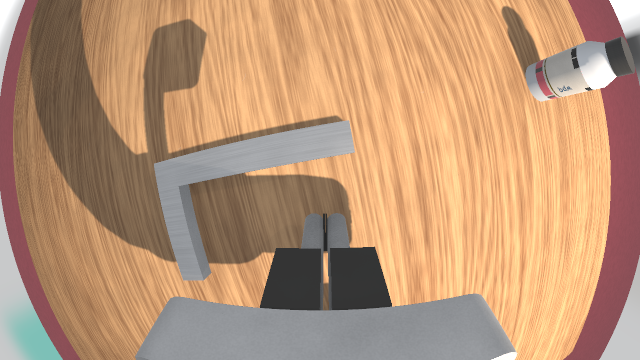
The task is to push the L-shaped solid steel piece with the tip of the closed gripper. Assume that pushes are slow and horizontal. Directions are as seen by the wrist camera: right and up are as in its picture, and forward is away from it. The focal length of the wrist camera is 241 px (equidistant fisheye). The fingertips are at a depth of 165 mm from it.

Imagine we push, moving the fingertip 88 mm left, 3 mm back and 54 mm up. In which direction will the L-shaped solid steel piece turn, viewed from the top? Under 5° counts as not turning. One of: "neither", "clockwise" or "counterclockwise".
counterclockwise
